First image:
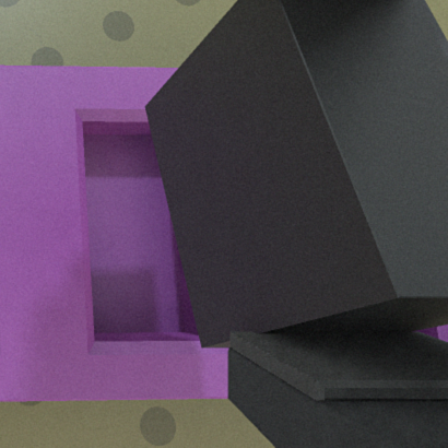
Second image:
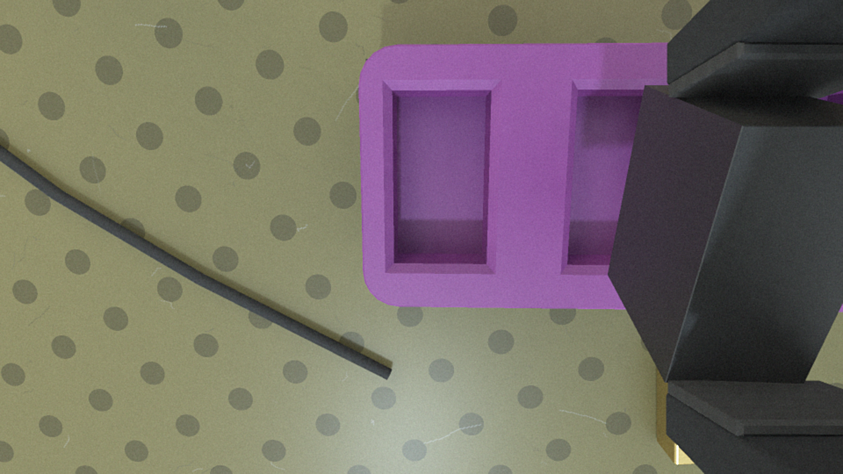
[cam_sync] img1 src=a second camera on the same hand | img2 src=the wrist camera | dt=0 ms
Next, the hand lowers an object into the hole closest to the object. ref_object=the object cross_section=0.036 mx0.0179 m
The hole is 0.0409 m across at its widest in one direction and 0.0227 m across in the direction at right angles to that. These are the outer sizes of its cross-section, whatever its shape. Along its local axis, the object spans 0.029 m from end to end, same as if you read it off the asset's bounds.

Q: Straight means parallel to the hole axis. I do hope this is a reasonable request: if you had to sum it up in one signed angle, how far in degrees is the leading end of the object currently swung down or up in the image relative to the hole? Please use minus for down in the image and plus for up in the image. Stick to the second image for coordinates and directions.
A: +17°
